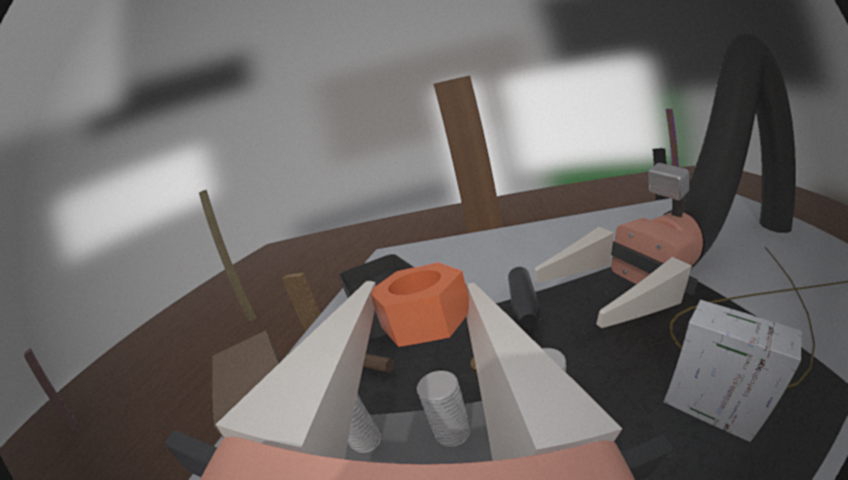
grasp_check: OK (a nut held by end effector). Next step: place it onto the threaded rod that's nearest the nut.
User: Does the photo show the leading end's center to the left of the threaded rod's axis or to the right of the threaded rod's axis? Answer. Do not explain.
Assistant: right
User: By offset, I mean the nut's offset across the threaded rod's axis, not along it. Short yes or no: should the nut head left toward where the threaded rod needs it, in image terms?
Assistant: Yes
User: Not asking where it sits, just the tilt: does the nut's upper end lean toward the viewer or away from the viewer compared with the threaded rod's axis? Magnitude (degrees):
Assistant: 3° away
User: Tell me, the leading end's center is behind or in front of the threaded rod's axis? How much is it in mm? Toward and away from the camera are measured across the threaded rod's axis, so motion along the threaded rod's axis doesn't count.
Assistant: 0.8 mm in front
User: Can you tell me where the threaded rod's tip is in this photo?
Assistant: (436, 384)
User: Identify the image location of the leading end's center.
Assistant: (425, 319)
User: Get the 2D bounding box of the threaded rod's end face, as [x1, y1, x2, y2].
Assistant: [418, 371, 456, 398]
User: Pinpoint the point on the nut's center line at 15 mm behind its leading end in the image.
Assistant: (417, 292)
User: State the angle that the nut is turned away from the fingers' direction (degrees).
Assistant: 93
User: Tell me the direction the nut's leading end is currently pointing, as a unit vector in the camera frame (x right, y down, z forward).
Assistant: [0.25, 0.94, 0.24]
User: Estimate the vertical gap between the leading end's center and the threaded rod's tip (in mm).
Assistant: 44.4
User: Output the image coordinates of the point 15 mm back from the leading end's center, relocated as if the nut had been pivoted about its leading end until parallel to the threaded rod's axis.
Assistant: (418, 292)
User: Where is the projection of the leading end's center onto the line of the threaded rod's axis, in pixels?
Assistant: (417, 321)
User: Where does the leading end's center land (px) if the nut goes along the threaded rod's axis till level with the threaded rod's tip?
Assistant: (444, 383)
